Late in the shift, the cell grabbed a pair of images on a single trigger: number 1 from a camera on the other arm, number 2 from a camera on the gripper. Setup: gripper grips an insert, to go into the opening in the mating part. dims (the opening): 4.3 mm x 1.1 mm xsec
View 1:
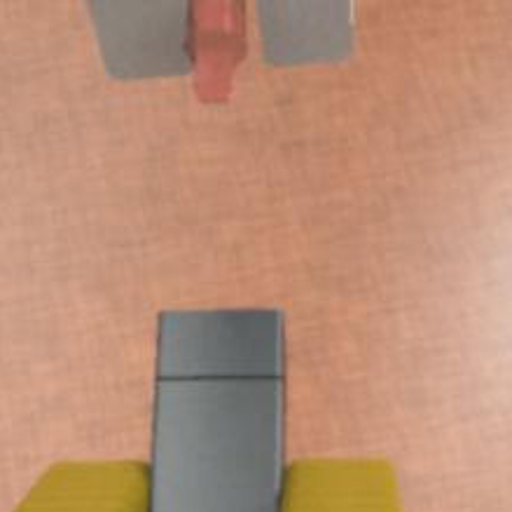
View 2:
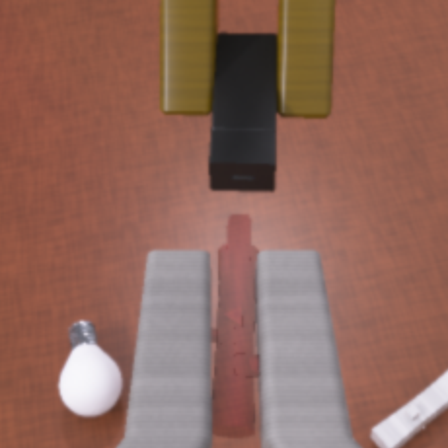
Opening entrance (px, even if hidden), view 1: (224,335)
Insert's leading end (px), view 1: (213,101)
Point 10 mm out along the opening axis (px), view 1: (226,253)
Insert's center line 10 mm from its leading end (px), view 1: (216,22)
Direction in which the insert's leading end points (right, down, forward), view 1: [0.02, 0.92, -0.40]
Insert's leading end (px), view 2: (239,214)
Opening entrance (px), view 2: (242,177)
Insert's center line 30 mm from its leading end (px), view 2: (233,403)
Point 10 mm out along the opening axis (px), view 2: (240,224)
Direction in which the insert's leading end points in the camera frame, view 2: [0.06, -0.79, 0.62]
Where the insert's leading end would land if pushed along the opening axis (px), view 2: (243,130)
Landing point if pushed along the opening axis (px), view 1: (208,246)
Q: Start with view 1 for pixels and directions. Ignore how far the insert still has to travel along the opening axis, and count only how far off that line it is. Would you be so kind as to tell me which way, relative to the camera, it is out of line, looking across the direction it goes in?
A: Toward the camera
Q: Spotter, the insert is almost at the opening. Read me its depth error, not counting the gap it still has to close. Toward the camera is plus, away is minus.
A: +13.9 mm
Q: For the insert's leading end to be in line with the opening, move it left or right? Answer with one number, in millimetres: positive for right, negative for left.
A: 1.8
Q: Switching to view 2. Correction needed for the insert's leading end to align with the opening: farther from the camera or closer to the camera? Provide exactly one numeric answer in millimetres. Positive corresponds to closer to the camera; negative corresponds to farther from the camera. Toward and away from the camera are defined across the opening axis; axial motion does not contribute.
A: -14.0
